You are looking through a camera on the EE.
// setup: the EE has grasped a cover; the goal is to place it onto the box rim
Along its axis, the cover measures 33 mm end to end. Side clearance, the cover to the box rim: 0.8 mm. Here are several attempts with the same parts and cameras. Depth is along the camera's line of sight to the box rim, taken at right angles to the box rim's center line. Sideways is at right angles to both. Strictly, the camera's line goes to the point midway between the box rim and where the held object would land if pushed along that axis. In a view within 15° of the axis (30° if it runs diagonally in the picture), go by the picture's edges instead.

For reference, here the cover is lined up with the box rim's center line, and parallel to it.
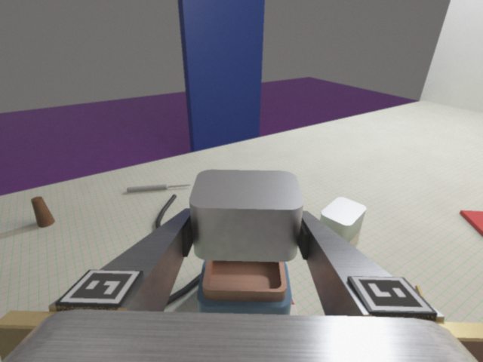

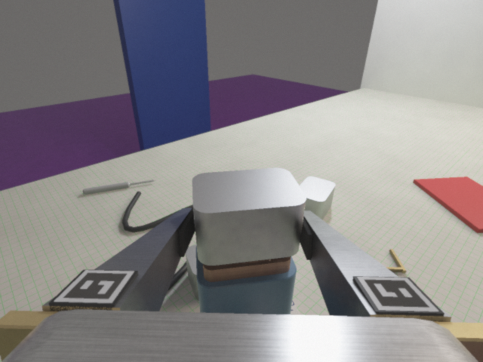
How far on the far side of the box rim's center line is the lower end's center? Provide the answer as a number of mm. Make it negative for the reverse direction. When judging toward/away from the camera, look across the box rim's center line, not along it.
0.2
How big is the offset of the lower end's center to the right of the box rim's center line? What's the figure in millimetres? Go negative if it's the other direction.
0.6
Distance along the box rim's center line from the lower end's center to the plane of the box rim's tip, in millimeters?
6.2 mm

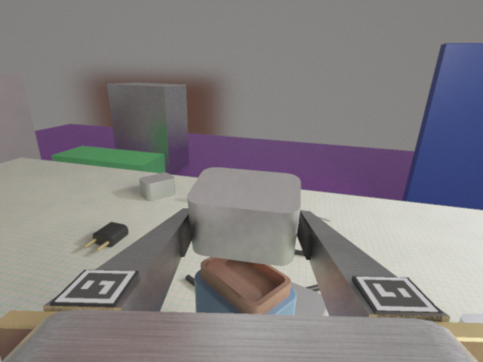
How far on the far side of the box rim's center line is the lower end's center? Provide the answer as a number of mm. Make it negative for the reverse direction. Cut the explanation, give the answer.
2.7
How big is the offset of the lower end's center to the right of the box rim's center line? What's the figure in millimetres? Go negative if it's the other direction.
0.1
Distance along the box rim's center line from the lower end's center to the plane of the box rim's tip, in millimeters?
22.1 mm

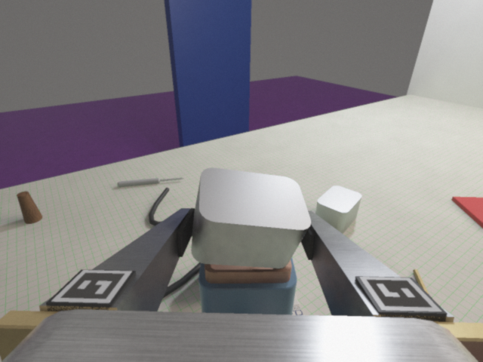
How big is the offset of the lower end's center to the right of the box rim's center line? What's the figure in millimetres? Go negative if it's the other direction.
-4.4
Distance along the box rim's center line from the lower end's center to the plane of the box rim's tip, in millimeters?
10.7 mm

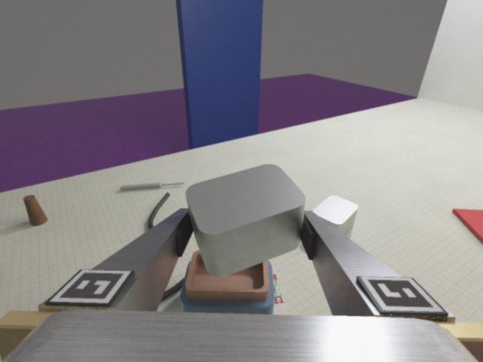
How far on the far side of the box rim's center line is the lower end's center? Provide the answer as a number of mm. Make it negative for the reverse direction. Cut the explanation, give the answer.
0.7
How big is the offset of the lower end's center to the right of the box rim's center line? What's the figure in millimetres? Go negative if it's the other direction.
10.6
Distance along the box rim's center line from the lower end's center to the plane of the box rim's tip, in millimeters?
25.1 mm

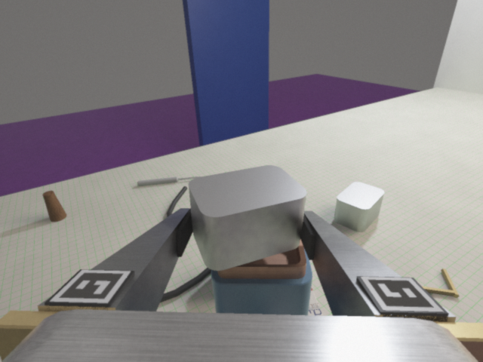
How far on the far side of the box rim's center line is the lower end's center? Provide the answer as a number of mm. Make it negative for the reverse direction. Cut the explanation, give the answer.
0.5
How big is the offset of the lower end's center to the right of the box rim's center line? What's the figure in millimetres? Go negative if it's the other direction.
-8.7
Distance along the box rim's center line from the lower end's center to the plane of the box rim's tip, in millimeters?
6.7 mm

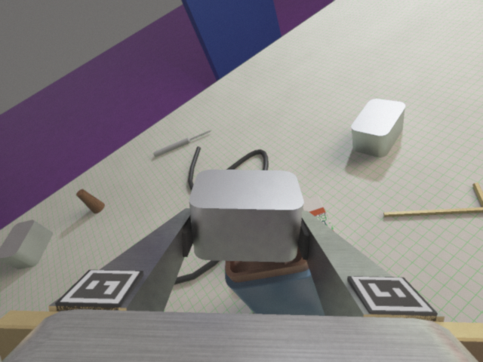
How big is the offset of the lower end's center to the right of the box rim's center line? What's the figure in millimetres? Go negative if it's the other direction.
-6.4
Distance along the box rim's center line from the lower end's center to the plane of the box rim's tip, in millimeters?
13.5 mm

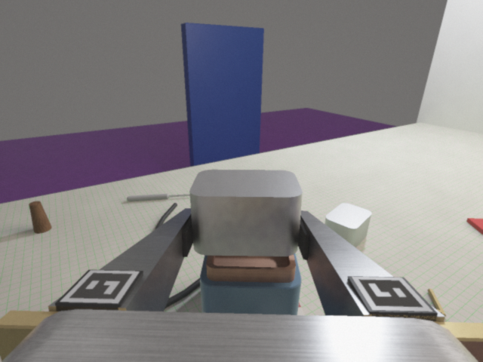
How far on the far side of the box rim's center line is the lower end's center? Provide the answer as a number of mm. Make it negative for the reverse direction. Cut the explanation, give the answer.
-0.7
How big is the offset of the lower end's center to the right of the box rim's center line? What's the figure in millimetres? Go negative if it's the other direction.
-3.2
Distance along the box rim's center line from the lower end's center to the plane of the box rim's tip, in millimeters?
10.4 mm
